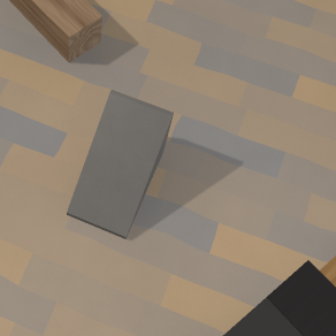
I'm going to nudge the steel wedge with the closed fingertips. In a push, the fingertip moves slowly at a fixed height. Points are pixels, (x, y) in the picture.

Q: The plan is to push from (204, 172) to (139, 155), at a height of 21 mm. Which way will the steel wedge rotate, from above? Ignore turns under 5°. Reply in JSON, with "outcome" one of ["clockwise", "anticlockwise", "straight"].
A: {"outcome": "straight"}
